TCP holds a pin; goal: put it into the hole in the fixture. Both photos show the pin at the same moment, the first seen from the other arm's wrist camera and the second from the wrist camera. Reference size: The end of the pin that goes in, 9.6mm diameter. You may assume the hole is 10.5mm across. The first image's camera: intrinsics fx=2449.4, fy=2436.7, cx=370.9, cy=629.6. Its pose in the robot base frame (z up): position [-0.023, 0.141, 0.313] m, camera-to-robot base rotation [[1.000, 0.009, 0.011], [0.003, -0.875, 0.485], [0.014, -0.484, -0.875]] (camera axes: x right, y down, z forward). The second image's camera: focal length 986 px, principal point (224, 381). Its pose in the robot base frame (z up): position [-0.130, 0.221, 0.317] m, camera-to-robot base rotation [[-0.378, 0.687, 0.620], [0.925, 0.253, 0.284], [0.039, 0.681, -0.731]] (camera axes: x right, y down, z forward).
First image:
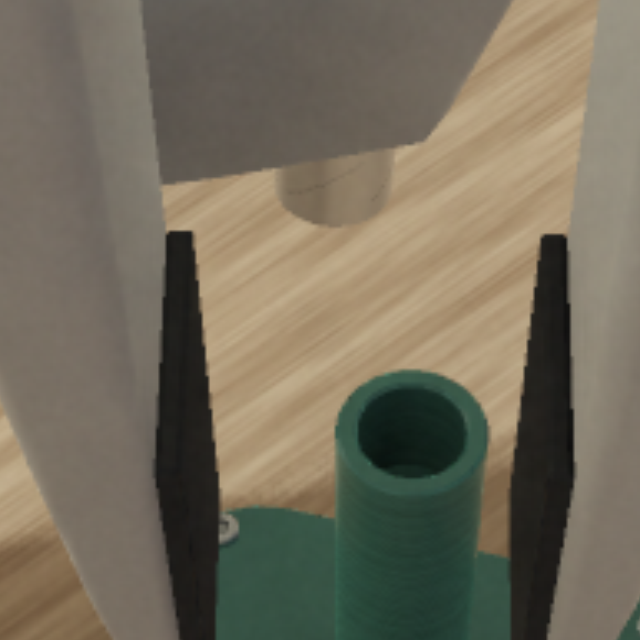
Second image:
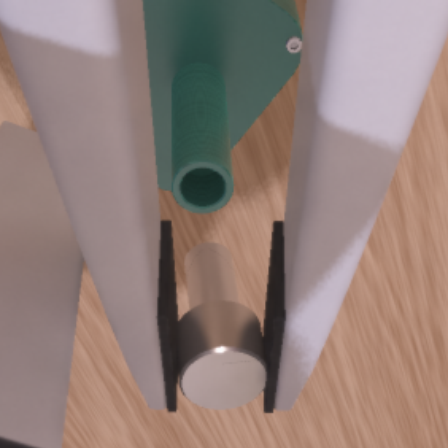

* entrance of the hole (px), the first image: (412, 430)
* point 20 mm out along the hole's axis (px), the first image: (418, 304)

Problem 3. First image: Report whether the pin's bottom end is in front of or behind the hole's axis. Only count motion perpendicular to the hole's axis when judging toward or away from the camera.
in front

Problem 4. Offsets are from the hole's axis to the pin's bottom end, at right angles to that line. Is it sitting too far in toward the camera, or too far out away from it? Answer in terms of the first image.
Too far in toward the camera
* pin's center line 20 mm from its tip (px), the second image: (217, 325)

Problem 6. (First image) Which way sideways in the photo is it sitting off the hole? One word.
left
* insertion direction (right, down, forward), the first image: [-0.01, 0.48, 0.87]
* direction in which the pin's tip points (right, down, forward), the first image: [-0.06, 0.55, 0.83]
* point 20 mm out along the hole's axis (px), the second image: (204, 237)
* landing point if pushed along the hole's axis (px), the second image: (203, 157)
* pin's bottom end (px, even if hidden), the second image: (208, 256)

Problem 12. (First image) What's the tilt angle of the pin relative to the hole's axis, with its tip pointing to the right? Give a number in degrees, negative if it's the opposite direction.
-2
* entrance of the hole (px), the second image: (202, 188)
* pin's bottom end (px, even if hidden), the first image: (332, 195)
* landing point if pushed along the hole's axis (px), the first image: (332, 453)

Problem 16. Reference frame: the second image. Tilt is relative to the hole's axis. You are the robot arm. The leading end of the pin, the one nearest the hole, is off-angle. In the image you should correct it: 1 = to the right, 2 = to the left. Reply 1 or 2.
1
